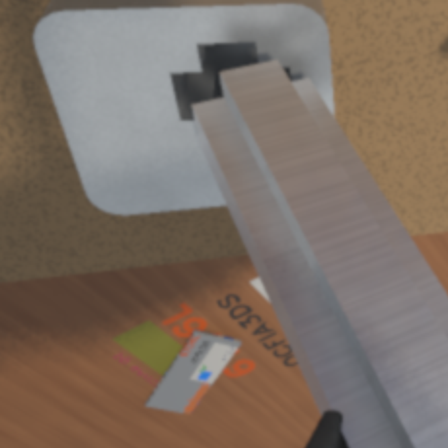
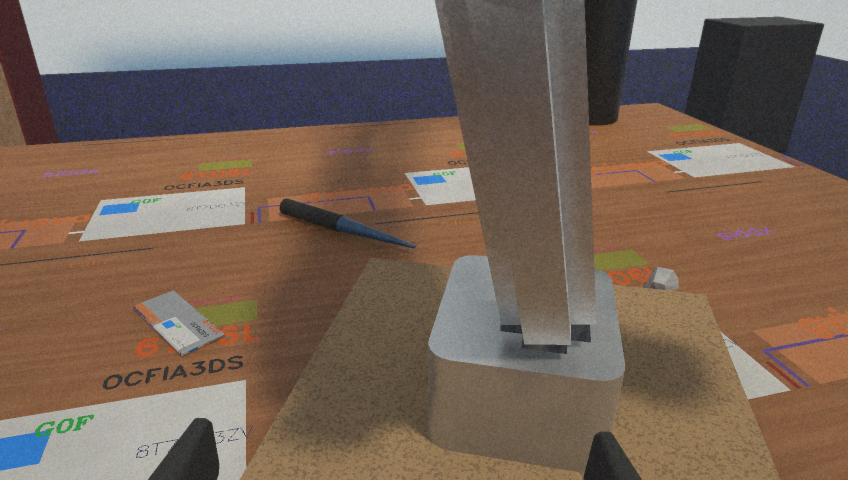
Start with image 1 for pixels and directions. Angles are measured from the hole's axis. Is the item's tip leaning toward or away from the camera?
It's leaning toward the camera.

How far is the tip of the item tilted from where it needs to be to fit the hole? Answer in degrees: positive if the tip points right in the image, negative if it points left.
-18°

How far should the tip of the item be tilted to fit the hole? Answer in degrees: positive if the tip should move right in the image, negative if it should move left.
+18°

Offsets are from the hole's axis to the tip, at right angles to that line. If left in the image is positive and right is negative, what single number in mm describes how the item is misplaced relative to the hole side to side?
-4.1 mm

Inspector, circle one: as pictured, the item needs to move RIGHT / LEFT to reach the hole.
Left

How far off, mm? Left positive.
-4.1 mm
